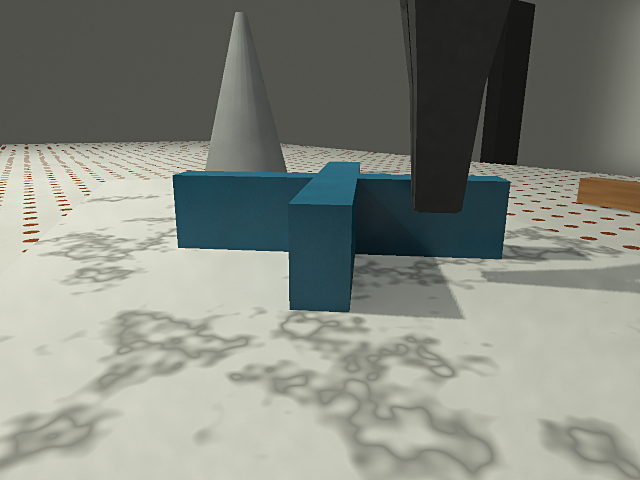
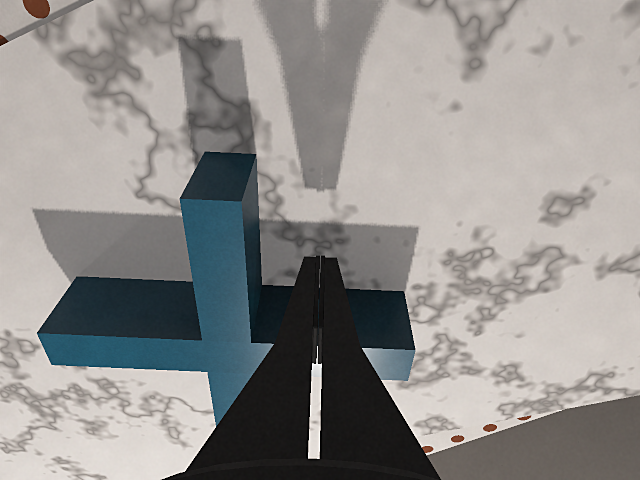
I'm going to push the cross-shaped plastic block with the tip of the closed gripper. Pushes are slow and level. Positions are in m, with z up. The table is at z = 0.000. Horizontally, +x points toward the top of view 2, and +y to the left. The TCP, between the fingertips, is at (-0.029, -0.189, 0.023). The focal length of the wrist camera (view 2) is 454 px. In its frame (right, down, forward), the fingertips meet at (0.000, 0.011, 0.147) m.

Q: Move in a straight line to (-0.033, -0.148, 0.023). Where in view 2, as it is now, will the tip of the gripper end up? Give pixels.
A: (197, 279)

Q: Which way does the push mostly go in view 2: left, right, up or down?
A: left

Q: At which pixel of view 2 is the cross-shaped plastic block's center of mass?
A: (235, 326)

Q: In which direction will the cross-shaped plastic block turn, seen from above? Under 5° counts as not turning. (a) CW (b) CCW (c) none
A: b

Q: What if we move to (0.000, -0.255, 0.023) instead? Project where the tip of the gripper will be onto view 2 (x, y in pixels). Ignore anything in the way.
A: (552, 197)

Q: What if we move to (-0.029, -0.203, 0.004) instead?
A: (360, 238)
